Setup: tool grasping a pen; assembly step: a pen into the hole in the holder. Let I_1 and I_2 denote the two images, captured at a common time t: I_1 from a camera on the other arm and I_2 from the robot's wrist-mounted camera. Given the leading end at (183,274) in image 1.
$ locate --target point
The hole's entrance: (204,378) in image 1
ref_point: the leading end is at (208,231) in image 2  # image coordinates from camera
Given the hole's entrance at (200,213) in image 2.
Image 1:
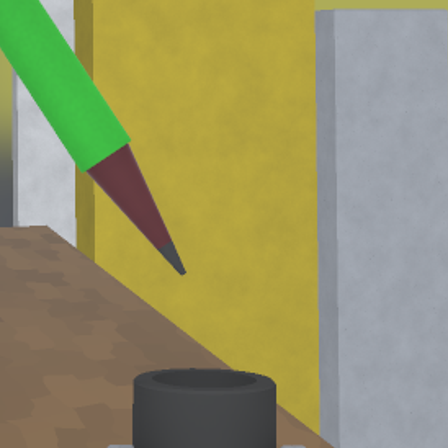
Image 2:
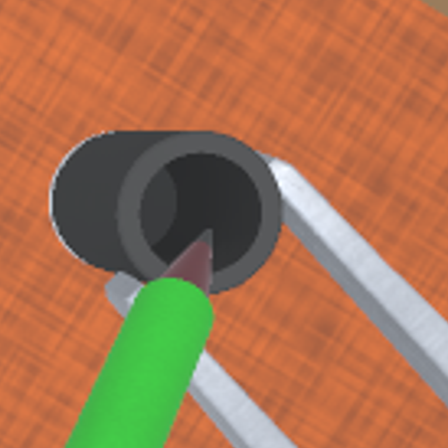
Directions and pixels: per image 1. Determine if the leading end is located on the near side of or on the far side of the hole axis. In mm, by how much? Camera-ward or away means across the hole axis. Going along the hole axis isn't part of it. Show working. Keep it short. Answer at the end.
Image 1: leading end at (183,274), hole at (204,378)
Image 2: leading end at (208,231), hole at (200,213)
Let g be the gap along the axis, d the offset away from image 1's camera, and s the offset to the right in image 1
s ≈ -2.8 mm
In image 1 it looks 14.1 mm out along the axis: 0.99 g + 0.16 d = 14.1
In image 2 it looks 1.2 mm out along the axis: 0.23 g - 0.73 d + 0.64 s = 1.2
Solving: g = 14.2 mm, d = 0.4 mm
Final answer: far side, 0.4 mm
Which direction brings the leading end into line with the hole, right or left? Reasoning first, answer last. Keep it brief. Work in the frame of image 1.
Leading end at (183,274), hole at (204,378)
Gap along the axis ≈ 14.3 mm
Pushed straight in, it lands at (183,378)
Its miss has a component of 20.3 px left
Scale that way ≈ 7.16 px/mm
Offset = 20.3 / 7.16 = 2.8 mm
Final answer: right
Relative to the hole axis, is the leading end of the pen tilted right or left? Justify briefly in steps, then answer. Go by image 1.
Leading end at (183,274)
30 mm back along its center line: (68,97)
If it were straight, that would be at (183,64)
The difference has a component of 114.6 px left
At about 6.87 px/mm, that's 114.6 / 6.87 = 16.7 mm
Its rear end leans asin(16.7 / 30) = 34° that way, so its leading end points right
Final answer: right
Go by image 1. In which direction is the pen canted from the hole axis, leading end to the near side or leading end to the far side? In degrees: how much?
far side, 4°
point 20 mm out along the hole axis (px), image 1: (203,233)
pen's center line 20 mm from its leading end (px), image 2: (172,314)
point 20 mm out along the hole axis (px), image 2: (243,220)
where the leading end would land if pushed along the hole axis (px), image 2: (180,226)
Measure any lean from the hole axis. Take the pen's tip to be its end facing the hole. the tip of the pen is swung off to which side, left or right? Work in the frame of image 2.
right
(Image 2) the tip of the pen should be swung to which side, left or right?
left
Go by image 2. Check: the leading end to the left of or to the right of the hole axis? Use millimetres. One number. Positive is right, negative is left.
-2.4
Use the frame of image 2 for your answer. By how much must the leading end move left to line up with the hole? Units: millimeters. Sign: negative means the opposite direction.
-2.4
